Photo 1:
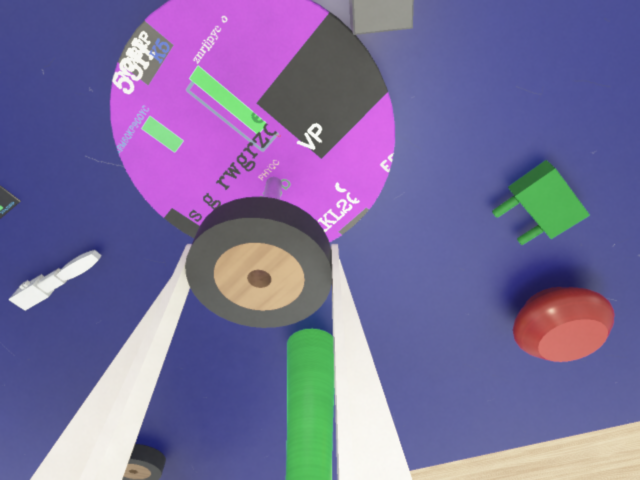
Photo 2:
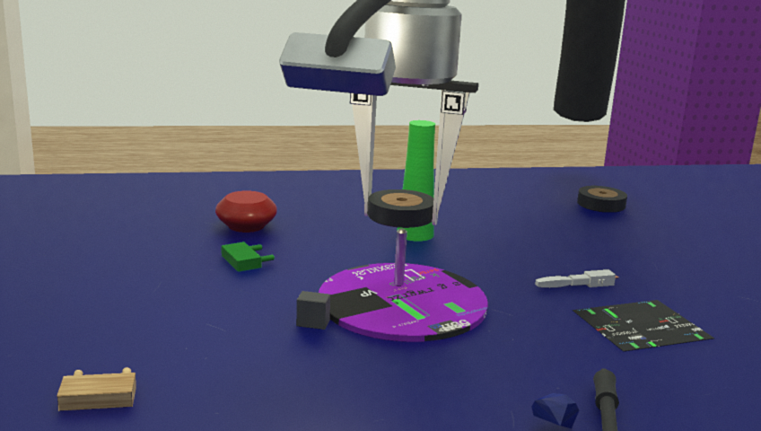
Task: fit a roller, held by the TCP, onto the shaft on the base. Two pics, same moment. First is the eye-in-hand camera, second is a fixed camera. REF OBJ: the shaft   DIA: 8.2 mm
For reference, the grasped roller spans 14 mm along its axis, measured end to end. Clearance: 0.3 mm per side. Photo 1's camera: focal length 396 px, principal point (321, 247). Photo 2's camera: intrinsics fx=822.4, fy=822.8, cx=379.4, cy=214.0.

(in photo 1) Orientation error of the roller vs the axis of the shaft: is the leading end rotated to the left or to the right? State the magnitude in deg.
0°
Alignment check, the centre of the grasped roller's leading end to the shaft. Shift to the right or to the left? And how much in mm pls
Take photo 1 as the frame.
left, 1.4 mm
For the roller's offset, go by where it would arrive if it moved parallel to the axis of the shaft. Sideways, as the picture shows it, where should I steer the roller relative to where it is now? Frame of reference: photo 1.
Further left
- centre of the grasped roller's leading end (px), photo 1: (263, 254)
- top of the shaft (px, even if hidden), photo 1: (263, 238)
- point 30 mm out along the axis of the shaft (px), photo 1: (253, 288)
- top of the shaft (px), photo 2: (402, 229)
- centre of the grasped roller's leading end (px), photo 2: (400, 216)
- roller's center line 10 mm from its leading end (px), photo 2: (401, 204)
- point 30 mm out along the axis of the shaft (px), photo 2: (404, 193)
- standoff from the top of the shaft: 10.6 mm
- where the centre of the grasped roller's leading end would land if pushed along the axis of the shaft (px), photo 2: (400, 229)
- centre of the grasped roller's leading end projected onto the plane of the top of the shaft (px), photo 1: (266, 238)
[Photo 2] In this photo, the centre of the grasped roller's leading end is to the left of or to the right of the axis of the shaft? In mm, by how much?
left, 1.4 mm
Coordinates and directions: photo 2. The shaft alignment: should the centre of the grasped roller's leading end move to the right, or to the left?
right
